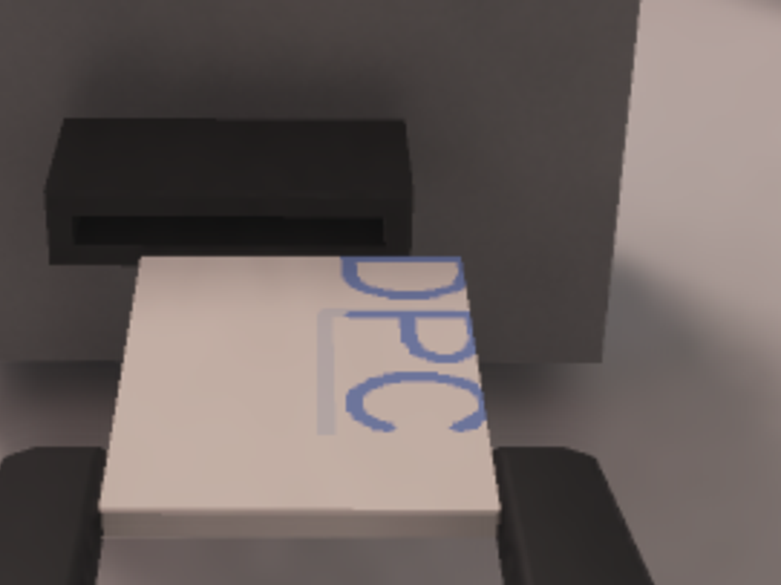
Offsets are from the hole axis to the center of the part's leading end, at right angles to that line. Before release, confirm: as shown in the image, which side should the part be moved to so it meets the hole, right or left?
Left
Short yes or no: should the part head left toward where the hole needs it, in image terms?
Yes
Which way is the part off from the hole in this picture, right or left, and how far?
Right, 5.6 mm
